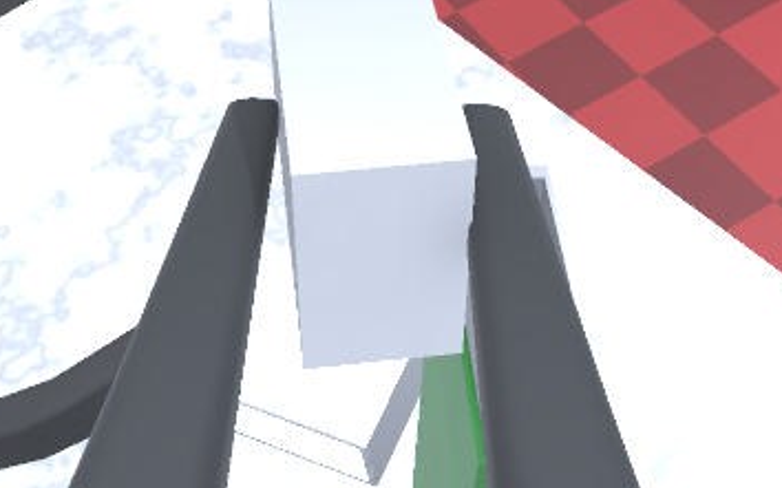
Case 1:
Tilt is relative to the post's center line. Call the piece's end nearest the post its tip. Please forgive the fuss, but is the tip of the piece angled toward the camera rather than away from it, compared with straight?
Yes
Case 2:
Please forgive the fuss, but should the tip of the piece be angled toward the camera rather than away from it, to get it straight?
No
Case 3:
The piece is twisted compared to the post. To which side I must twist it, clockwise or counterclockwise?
Clockwise
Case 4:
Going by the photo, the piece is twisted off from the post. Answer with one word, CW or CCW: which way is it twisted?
CCW
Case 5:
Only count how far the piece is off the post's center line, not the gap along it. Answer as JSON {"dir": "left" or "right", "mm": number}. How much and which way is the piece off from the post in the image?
{"dir": "left", "mm": 19}
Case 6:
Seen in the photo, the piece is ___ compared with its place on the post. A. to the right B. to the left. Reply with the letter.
B
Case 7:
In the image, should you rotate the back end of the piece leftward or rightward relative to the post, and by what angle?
Rightward, 2°
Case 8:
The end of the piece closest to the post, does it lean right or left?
It leans right.
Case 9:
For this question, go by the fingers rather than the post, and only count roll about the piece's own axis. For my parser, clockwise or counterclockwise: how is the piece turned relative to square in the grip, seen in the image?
counterclockwise
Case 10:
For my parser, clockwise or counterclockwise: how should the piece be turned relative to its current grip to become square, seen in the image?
clockwise
